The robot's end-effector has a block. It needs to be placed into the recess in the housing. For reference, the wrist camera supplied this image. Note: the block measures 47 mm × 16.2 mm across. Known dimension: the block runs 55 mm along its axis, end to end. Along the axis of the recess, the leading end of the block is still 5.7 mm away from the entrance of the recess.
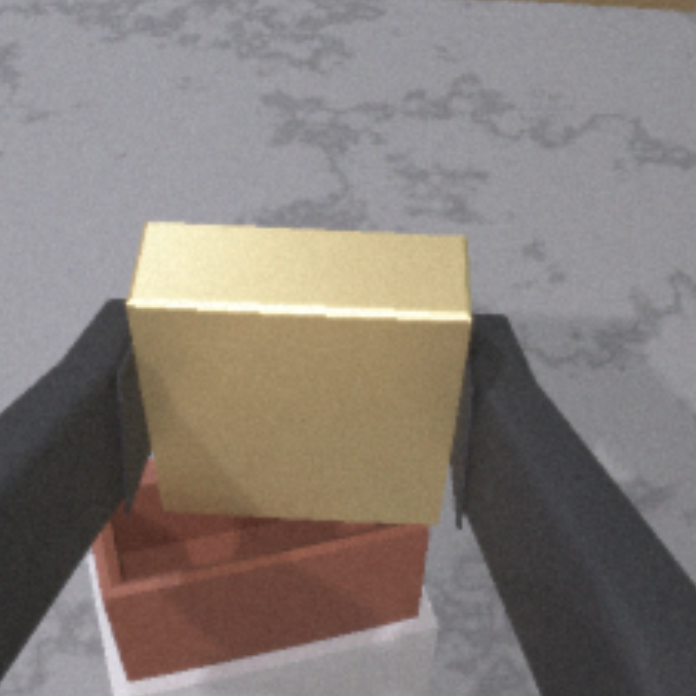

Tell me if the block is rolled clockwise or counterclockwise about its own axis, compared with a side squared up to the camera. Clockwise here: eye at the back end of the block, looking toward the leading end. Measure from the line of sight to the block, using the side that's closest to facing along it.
clockwise
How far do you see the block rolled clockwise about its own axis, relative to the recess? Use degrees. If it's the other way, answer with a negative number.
+18
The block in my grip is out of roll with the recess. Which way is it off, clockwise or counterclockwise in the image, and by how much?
Clockwise, by 18°.
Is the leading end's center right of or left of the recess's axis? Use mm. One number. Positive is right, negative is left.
+9.5
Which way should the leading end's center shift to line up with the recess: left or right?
left
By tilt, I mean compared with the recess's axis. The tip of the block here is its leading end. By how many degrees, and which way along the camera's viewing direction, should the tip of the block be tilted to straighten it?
2° toward the camera
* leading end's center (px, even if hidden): (303, 481)
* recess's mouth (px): (250, 501)
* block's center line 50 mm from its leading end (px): (301, 289)
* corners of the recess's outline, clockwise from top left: (103, 486), (370, 431), (401, 515), (120, 576)
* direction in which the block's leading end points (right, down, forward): [-0.03, 0.70, 0.71]
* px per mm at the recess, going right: 5.6
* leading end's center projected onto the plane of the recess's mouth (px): (303, 500)
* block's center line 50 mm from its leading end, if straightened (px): (299, 279)
